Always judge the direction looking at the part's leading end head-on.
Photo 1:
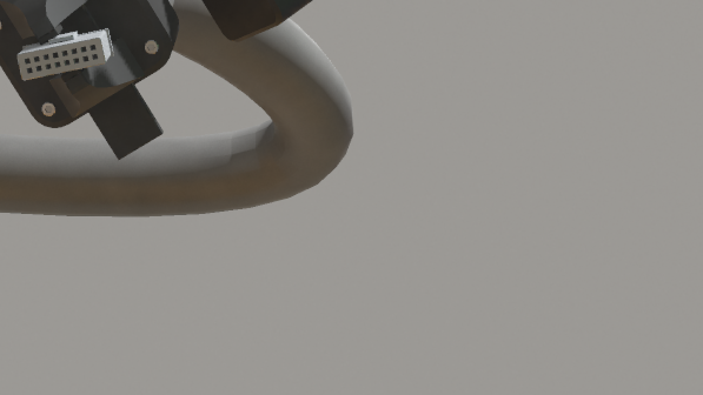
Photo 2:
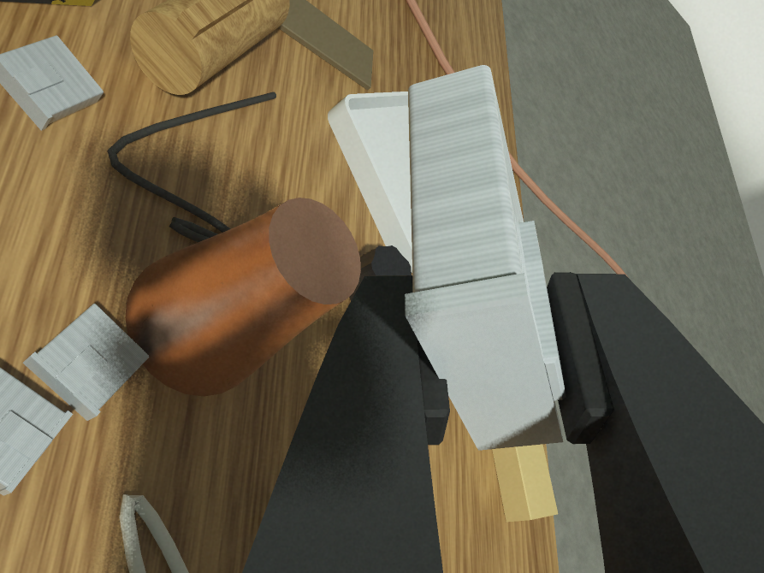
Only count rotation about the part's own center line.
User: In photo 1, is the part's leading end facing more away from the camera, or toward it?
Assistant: Toward
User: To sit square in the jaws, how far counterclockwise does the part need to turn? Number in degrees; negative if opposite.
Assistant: 19
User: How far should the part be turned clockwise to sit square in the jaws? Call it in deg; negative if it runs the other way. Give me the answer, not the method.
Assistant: -19
